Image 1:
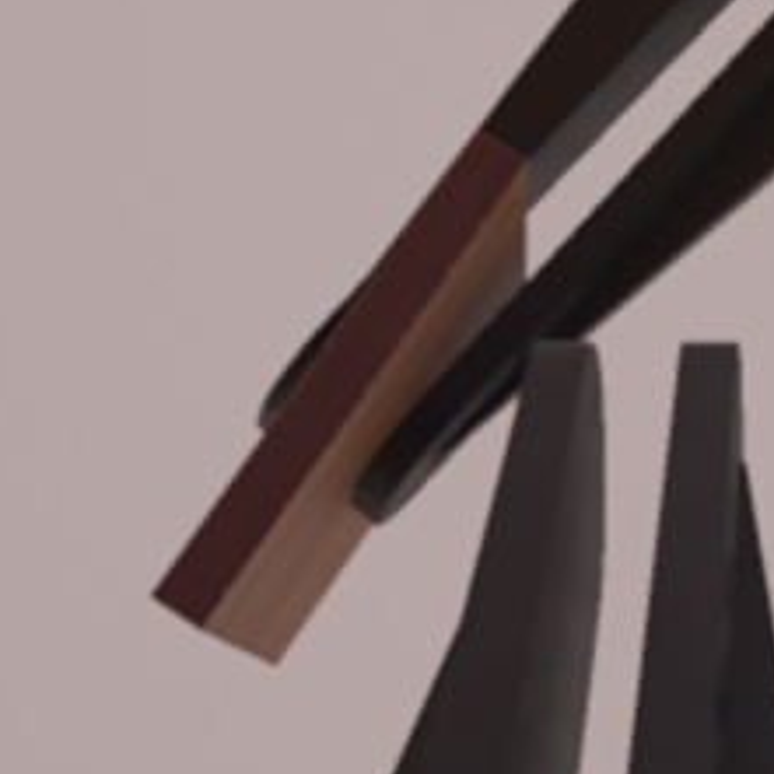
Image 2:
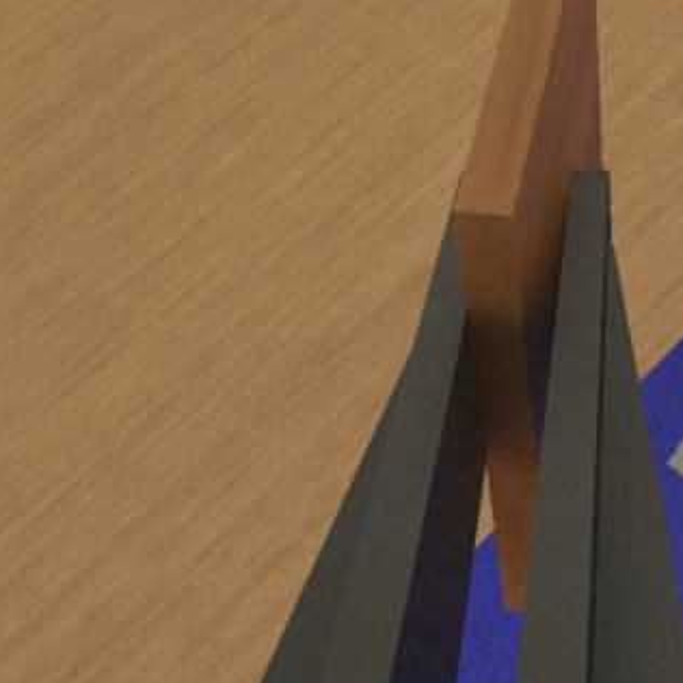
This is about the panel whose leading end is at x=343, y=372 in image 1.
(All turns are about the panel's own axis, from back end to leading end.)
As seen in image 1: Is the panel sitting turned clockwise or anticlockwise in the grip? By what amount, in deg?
Anticlockwise, 6°
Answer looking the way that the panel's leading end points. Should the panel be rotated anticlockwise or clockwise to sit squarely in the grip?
Anticlockwise
